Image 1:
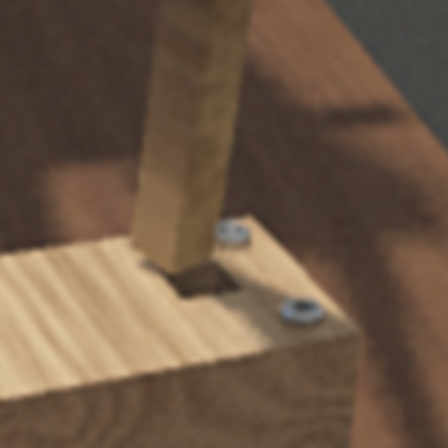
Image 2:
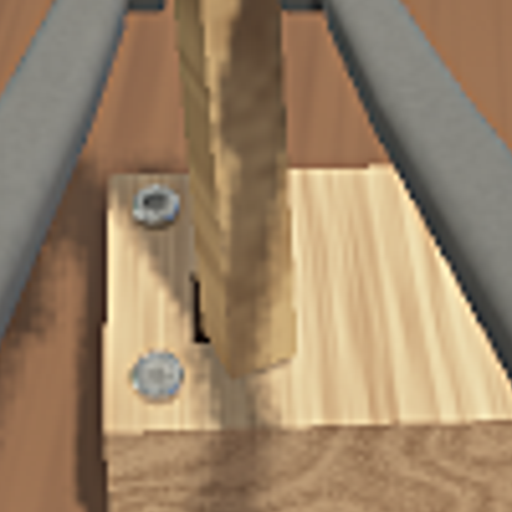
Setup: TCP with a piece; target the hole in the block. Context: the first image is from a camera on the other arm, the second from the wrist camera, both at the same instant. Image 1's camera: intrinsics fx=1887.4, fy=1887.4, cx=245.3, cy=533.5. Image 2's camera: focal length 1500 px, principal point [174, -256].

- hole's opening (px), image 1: [199, 280]
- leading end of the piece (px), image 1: [171, 252]
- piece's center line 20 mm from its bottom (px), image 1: [191, 112]
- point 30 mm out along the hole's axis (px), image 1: [209, 53]
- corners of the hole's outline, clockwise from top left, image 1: [155, 270], [217, 260], [244, 290], [181, 301]
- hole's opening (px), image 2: [231, 307]
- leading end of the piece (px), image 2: [249, 340]
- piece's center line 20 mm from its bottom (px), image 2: [239, 195]
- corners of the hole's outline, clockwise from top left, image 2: [190, 275], [268, 272], [273, 341], [192, 343]
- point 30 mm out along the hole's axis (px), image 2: [230, 113]
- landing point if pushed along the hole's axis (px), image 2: [249, 350]
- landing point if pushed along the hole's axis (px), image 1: [171, 263]

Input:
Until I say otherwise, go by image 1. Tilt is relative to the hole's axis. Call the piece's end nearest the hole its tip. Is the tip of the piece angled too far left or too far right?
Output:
Too far left

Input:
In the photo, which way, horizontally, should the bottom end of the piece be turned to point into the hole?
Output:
Right

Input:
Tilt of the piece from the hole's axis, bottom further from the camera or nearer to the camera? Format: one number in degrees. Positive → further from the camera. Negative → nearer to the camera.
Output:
5

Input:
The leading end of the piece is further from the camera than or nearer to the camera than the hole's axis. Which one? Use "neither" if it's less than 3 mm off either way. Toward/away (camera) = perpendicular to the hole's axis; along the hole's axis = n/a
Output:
further

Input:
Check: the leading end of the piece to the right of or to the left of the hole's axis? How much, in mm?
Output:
4 mm left

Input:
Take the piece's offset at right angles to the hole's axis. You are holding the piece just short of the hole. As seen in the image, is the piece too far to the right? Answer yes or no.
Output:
No

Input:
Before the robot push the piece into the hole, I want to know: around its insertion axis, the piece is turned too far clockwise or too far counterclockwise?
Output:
Too far counterclockwise

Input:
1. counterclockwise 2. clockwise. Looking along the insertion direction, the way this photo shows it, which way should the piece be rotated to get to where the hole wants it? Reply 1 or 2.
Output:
2
